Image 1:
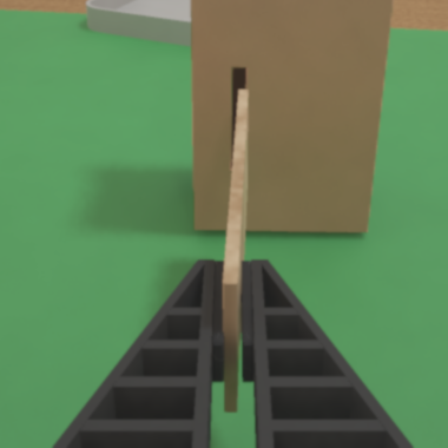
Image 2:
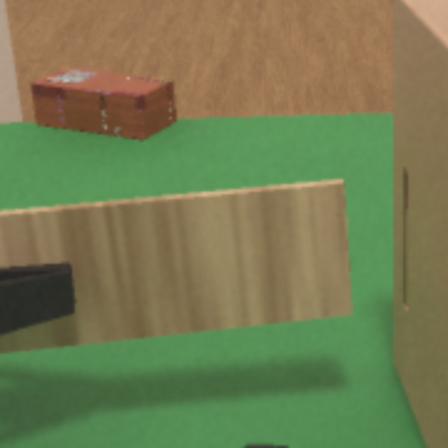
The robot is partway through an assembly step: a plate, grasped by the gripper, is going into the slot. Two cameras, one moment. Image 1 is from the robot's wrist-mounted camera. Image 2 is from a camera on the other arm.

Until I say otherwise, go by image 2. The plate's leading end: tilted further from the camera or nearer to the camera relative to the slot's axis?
nearer
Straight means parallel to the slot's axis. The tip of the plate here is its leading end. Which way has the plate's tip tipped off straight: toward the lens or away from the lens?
Toward the lens, by 3°.
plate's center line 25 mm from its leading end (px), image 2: (248, 258)
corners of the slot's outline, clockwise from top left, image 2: (403, 167), (407, 174), (406, 310), (402, 302)
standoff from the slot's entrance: 15.0 mm
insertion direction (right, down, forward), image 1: [0.01, -0.44, 0.90]
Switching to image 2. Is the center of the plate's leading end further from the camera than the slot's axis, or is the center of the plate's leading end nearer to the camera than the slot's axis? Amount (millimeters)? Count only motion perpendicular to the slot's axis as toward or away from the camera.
1.3 mm nearer
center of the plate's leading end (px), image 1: (243, 140)
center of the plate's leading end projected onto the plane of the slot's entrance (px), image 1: (243, 121)
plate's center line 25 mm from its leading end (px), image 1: (240, 181)
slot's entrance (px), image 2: (405, 240)
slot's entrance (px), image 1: (238, 120)
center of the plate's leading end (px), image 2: (347, 248)
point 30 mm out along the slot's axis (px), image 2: (287, 250)
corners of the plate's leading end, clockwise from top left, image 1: (238, 89), (248, 89), (247, 188), (238, 188)
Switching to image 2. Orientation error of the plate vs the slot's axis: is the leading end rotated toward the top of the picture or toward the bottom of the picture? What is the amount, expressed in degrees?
1° up
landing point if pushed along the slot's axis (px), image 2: (406, 243)
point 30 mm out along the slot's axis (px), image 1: (238, 162)
